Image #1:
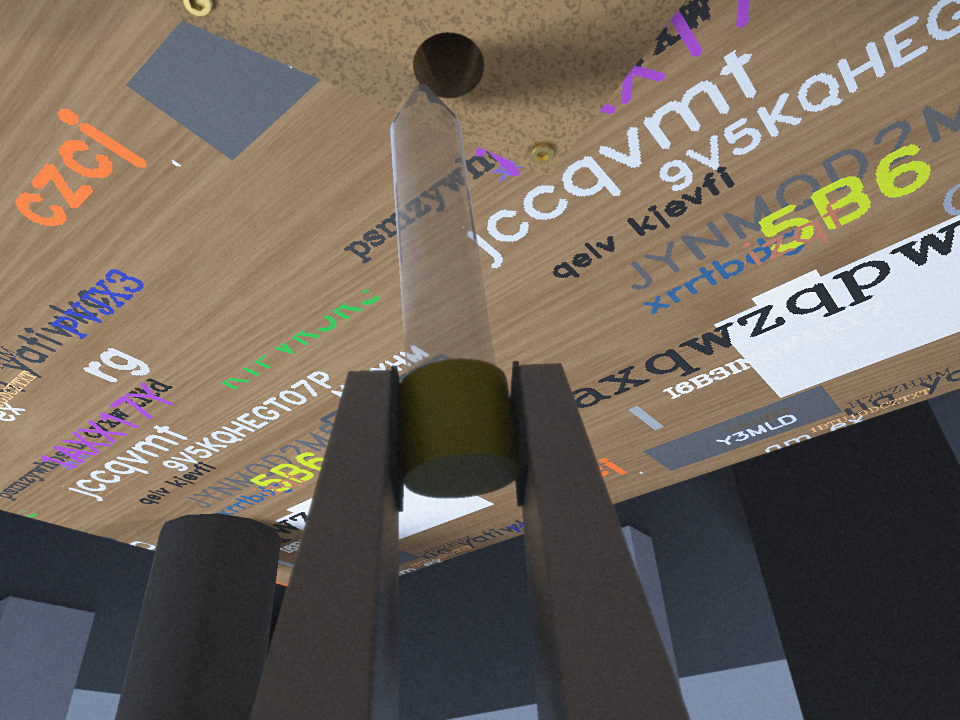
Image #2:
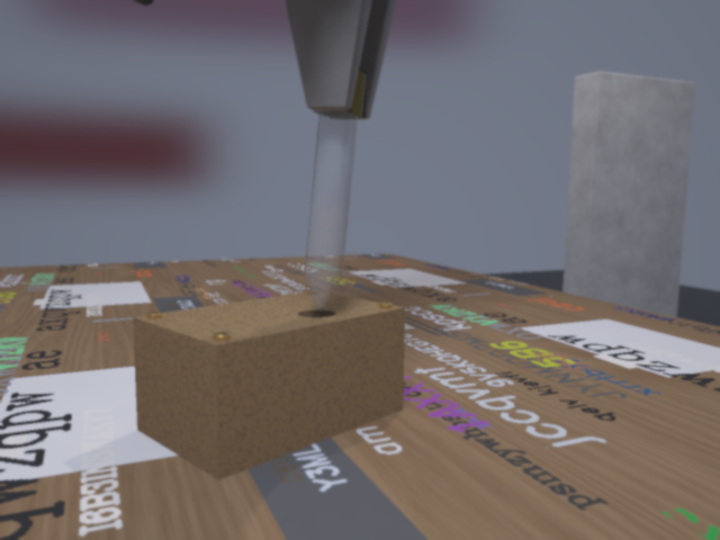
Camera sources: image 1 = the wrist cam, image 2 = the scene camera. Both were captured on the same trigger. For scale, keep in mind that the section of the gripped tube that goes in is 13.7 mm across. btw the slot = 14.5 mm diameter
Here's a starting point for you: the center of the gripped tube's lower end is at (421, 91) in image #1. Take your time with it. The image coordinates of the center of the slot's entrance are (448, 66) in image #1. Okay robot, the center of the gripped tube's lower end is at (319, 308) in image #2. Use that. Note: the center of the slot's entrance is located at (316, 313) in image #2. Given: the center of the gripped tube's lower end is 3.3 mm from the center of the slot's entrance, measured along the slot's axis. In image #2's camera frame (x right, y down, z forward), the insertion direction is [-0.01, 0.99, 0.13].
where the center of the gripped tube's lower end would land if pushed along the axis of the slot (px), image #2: (319, 317)
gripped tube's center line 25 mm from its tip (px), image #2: (326, 239)
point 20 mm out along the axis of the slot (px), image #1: (450, 127)
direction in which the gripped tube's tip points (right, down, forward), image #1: [-0.11, -0.85, 0.52]
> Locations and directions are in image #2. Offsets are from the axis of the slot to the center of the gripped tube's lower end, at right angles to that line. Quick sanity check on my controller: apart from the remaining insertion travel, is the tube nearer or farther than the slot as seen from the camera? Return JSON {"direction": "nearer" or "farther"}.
{"direction": "nearer"}
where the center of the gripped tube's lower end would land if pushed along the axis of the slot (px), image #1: (421, 81)
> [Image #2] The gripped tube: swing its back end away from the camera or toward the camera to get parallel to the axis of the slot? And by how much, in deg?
toward, 2°
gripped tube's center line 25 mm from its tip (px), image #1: (430, 178)
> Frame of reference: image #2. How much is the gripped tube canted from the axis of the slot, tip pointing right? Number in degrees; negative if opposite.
-5
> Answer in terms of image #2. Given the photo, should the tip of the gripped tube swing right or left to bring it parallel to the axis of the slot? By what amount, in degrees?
right, 5°
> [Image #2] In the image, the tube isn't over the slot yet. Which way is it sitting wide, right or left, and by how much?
Right, 1.1 mm
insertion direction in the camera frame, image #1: [-0.04, -0.81, 0.59]
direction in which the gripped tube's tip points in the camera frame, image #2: [-0.10, 0.99, 0.08]
